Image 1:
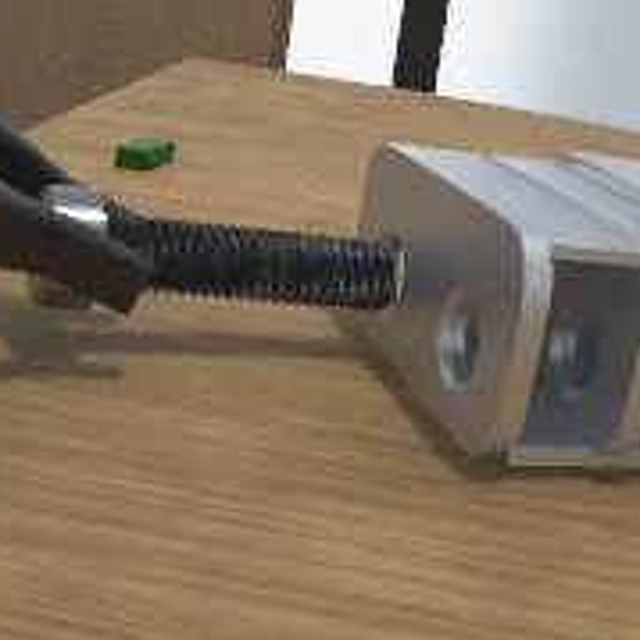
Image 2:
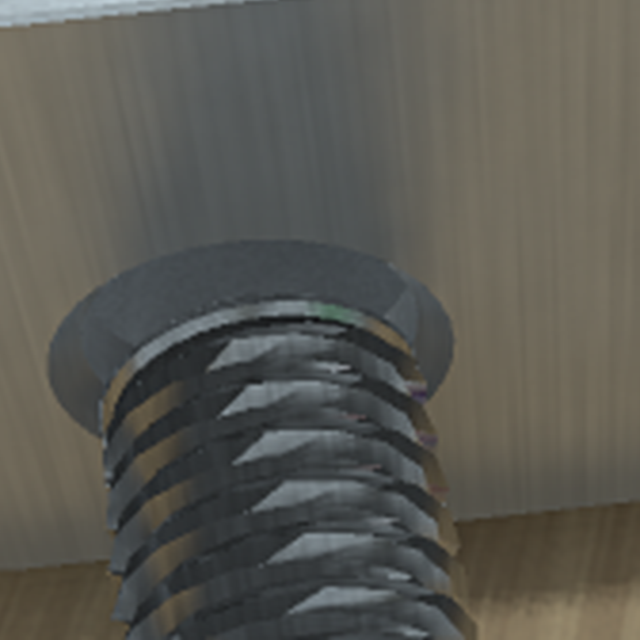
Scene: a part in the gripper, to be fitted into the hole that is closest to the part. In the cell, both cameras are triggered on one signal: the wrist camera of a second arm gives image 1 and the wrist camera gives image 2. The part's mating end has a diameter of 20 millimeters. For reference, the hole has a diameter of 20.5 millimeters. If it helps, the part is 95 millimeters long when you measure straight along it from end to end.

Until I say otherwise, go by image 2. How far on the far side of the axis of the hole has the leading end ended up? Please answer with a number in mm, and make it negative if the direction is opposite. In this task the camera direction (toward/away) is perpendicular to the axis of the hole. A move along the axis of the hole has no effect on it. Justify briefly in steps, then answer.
Image 2: leading end at [260, 387], hole at [252, 361]
Image 1: leading end at [383, 277], hole at [387, 272]
Let g be the gap along the axis, d the offset away from image 2's camera, and s the offset to the right in image 2
s ≈ 0.4 mm
In image 2 it looks 1.6 mm out along the axis: 0.84 g + 0.54 d = 1.6
In image 1 it looks 1.5 mm across the axis (down is positive): 0.94 d + 0.33 s = 1.5
Solving: g = 1.0 mm, d = 1.5 mm
=> 1.5
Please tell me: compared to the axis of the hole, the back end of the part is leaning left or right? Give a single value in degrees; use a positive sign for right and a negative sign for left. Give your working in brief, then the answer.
Leading end at [260, 387]
10 mm back along its center line: [281, 535]
If it were straight, that would be at [268, 541]
The difference has a component of 12.8 px right
At about 17.55 px/mm, that's 12.8 / 17.55 = 0.7 mm
Its back end leans asin(0.7 / 10) = 4° that way, so its leading end points left
=> 4
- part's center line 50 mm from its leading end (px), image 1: [207, 260]
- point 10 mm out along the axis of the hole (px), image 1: [352, 269]
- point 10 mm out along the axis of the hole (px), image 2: [260, 513]
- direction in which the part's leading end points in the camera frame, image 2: [-0.15, -0.62, 0.77]
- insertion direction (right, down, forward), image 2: [-0.08, -0.67, 0.74]
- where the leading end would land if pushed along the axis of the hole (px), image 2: [259, 373]
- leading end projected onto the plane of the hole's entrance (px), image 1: [387, 277]
